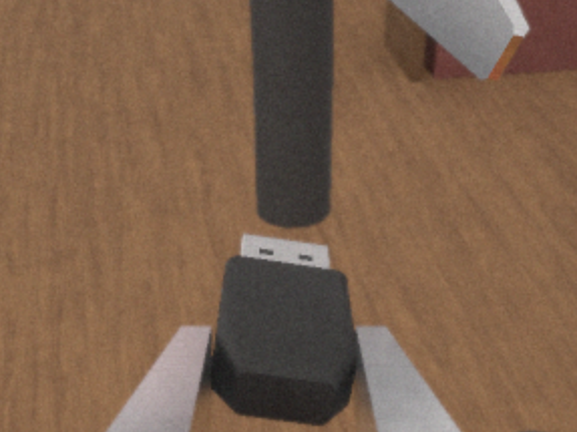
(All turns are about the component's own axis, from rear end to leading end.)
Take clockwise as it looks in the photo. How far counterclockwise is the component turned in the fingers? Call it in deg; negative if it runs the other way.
-9
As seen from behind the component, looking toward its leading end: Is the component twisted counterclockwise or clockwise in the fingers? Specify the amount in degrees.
Clockwise, 9°
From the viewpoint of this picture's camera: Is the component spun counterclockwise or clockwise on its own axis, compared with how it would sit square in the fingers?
Clockwise
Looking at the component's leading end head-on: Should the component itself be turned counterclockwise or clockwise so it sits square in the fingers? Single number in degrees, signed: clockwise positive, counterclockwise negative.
9
